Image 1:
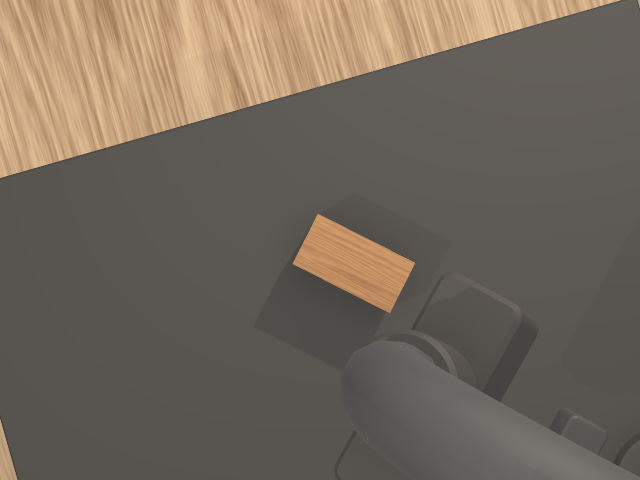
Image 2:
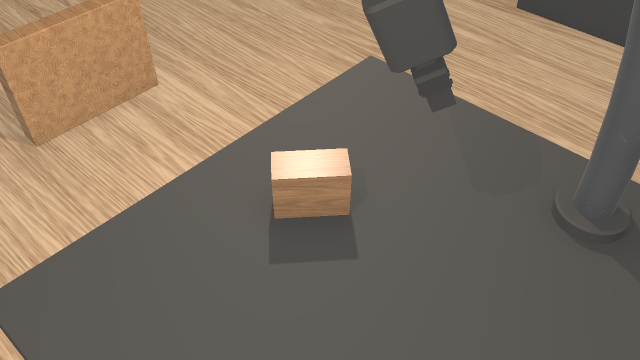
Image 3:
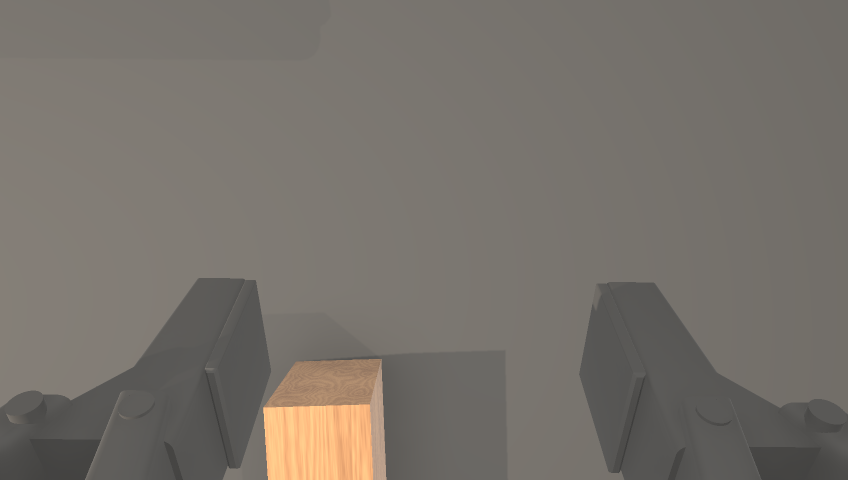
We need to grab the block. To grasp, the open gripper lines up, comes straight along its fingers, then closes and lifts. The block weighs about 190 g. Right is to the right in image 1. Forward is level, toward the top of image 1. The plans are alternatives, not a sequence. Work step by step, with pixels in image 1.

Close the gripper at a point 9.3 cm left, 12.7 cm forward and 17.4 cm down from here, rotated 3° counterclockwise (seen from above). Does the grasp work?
Open fingertips: (326, 264) and (357, 200)
Their height above the table: 4.3 cm
Way in: a finger hits the block at (295, 263).
Answer: No.

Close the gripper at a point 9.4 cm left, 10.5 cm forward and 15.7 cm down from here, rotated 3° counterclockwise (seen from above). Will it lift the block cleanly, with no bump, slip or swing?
Open fingertips: (325, 290) and (357, 225)
Their height above the table: 5.9 cm
Way in: clear.
The fingers overlap it by 1.5 cm from their tips.
Width at the pads: 4.8 cm
Once gripped, the pads press on it head-on.
Weight: about 190 g
Center of mass: (352, 262)
The pads can hold that.
Answer: Yes

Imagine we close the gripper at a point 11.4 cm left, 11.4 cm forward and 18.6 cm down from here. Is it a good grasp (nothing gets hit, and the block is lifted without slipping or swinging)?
Open fingertips: (301, 277) and (335, 216)
Their height above the table: 3.1 cm
Way in: clear.
The fingers overlap it by 4.0 cm from their tips.
Width at the pads: 4.9 cm
Once gripped, the pads press on it head-on.
Weight: about 190 g
Center of mass: (352, 262)
The pads can hold that.
Answer: Yes

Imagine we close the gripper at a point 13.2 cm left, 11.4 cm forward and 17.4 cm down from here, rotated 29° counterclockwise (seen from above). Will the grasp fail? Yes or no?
Open fingertips: (297, 283) and (297, 212)
Their height above the table: 4.2 cm
Way in: clear.
The fingers overlap it by 2.5 cm from their tips.
They meet a corner or a slope.
That's too steep for friction to hold.
Answer: Yes
